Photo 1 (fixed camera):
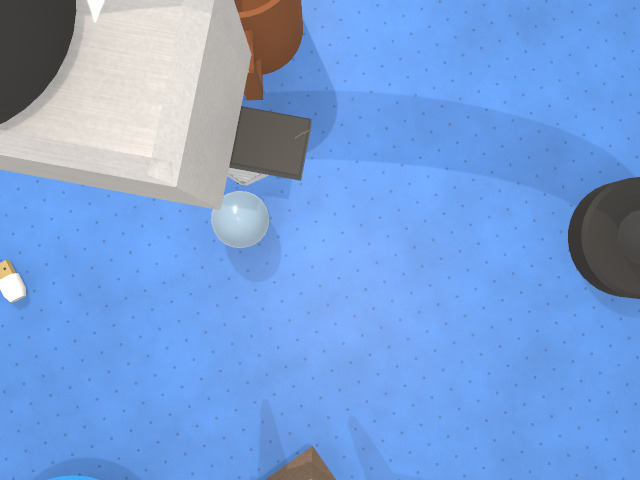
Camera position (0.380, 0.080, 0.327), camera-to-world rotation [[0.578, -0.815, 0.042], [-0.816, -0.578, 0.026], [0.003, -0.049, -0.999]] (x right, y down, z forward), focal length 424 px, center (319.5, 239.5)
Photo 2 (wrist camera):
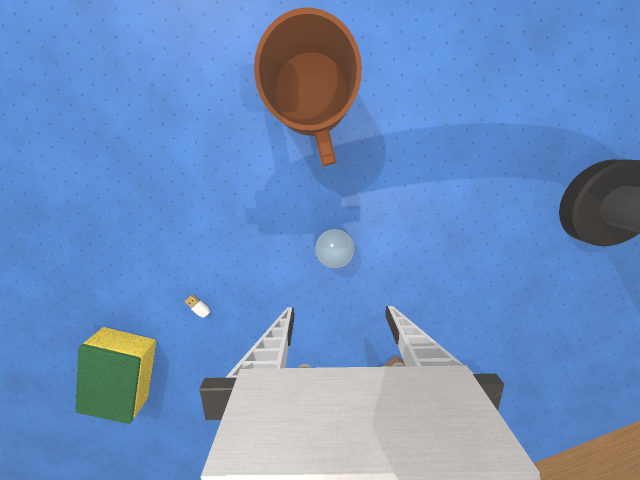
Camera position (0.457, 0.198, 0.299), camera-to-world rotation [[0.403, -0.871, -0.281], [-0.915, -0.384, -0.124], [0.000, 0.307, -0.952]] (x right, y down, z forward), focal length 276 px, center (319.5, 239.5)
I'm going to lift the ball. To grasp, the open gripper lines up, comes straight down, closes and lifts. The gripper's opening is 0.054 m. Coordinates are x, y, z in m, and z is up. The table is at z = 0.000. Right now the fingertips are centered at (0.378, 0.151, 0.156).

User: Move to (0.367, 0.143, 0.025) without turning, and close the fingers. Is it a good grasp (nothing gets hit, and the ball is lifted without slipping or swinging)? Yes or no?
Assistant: Yes

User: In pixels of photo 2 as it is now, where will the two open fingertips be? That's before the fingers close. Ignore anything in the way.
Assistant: (307, 254) and (358, 253)

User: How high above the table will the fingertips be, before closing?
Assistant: 0.025 m

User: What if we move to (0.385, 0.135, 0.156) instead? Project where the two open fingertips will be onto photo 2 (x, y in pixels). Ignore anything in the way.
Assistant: (323, 312) and (414, 311)

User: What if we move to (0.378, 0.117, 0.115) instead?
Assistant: (340, 298) and (412, 297)

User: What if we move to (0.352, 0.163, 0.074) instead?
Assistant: (278, 279) and (339, 278)

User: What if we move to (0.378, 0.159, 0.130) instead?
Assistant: (286, 286) and (366, 285)
